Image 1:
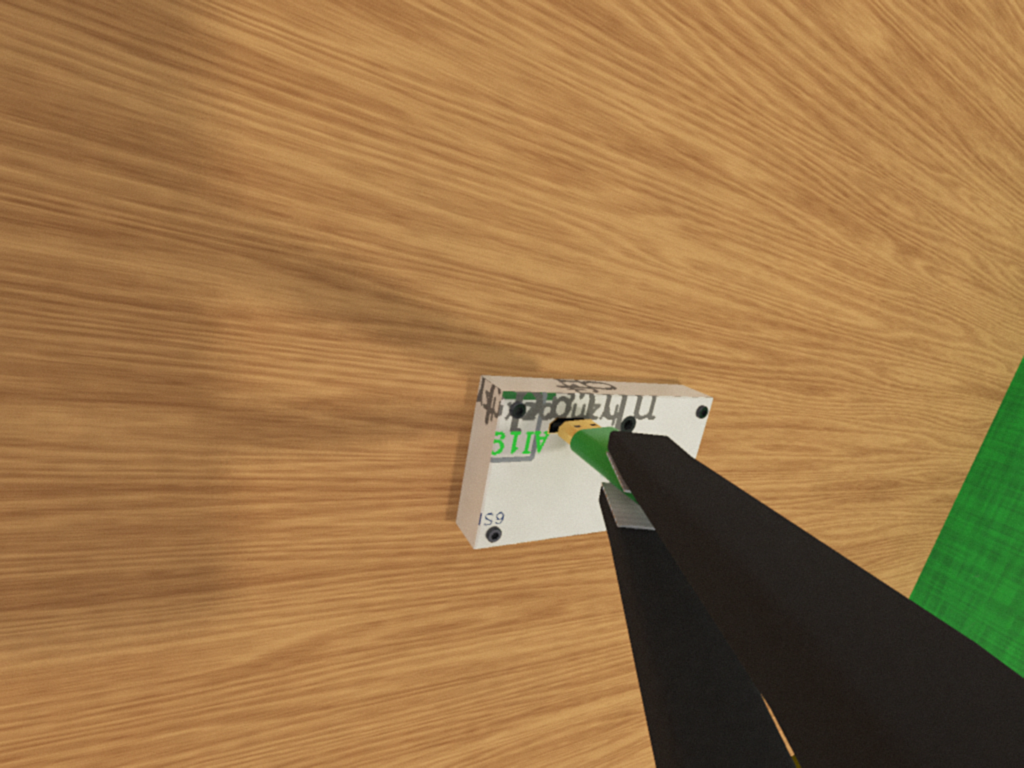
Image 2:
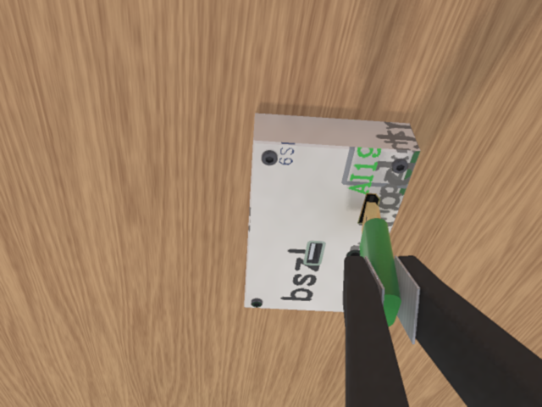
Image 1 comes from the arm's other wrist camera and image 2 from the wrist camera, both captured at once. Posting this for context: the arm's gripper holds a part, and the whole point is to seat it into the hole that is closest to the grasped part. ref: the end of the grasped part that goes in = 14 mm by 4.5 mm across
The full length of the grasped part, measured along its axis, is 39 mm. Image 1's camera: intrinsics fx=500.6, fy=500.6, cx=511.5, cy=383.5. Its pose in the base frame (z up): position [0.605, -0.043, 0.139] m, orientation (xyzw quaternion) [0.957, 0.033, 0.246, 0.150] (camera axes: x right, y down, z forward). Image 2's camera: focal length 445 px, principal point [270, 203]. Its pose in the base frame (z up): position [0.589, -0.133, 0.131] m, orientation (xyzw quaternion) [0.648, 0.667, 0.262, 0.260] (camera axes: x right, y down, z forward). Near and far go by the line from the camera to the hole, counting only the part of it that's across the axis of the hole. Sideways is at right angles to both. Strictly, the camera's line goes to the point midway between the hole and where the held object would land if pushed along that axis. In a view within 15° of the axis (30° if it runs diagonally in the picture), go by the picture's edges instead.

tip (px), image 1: [576, 426]
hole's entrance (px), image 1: [568, 425]
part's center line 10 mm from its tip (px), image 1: [595, 440]
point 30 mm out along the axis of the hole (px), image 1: [629, 466]
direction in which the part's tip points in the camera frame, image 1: [-0.46, -0.35, 0.81]
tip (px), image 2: [370, 216]
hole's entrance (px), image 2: [369, 208]
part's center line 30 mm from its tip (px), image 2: [380, 286]
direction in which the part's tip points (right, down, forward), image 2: [0.06, -0.69, 0.72]
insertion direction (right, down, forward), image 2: [0.01, -0.69, 0.73]
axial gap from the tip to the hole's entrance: 2 mm
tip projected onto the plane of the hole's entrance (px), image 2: [369, 212]
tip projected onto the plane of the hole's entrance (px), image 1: [573, 424]

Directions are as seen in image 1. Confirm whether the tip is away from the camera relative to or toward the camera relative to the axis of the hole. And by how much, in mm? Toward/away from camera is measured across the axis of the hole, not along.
away, 1 mm

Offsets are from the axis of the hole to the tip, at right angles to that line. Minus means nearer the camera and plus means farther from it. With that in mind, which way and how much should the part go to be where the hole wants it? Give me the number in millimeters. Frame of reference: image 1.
-1 mm

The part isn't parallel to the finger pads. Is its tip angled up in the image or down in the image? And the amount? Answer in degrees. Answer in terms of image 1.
up, 4°

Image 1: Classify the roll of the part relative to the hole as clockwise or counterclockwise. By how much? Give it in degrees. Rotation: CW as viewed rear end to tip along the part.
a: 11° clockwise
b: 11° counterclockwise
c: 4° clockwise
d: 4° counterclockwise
d

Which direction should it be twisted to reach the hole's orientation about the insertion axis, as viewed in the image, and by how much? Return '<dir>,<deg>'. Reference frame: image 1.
clockwise,4
